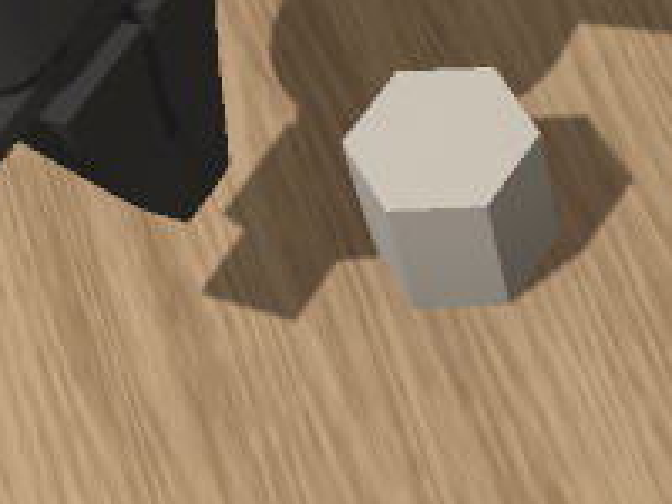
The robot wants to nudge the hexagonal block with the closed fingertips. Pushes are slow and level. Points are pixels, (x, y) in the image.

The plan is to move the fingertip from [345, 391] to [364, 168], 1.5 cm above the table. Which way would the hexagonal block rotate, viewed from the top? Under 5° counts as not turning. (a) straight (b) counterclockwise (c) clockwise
c
